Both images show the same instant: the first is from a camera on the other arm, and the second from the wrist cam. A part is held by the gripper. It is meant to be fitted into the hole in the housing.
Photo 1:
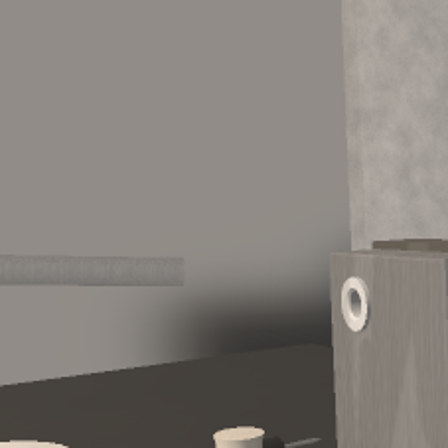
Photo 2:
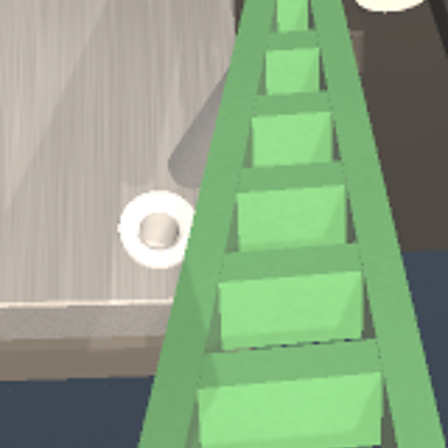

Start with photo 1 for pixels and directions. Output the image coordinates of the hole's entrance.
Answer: [353, 304]

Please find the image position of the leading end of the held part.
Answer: [182, 272]

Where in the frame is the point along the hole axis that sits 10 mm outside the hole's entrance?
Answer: [324, 307]

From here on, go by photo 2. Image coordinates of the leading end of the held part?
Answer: [190, 166]

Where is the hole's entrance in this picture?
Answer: [159, 227]

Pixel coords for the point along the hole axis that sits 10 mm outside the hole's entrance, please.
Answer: [164, 206]

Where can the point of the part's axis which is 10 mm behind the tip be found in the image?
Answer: [207, 143]

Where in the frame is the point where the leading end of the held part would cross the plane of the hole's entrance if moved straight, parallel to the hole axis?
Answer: [161, 291]

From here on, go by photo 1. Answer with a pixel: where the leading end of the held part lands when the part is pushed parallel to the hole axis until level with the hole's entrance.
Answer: [351, 259]

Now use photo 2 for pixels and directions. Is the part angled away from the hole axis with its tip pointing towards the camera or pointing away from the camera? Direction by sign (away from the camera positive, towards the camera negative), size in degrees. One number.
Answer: 2

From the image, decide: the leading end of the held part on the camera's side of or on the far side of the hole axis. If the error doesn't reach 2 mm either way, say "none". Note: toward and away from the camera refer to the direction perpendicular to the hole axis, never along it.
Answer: camera's side

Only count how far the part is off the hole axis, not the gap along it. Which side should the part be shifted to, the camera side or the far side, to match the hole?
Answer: The far side, 13.6 mm.

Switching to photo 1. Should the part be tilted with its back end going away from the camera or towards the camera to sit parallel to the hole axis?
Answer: towards
